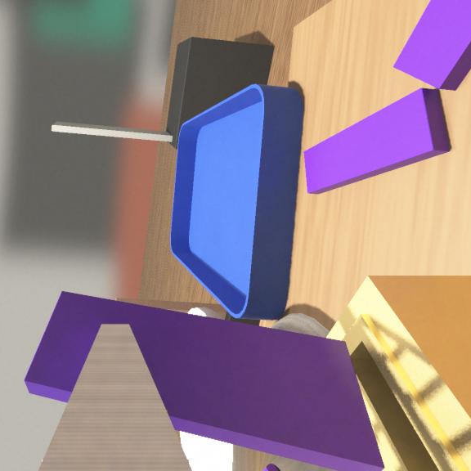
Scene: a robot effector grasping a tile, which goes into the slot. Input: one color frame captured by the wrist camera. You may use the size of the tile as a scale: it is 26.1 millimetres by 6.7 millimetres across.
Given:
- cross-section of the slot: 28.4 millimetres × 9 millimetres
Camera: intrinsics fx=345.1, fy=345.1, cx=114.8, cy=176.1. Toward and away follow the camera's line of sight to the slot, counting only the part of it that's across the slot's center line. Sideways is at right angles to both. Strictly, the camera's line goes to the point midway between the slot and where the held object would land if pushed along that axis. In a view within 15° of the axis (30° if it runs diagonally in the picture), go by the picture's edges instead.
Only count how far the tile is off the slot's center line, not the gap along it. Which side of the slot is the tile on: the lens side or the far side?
the far side
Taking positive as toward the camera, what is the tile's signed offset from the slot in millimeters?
-1 mm
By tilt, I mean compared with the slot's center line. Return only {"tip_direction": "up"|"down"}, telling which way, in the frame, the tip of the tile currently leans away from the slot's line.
{"tip_direction": "down"}
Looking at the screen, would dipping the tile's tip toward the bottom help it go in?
No
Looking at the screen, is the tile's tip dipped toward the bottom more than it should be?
Yes
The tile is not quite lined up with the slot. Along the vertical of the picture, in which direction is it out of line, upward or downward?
Upward
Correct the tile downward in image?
Yes
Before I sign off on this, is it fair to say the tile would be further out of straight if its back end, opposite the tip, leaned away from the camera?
Yes
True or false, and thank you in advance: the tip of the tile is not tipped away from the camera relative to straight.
True
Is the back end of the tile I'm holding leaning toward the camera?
No.
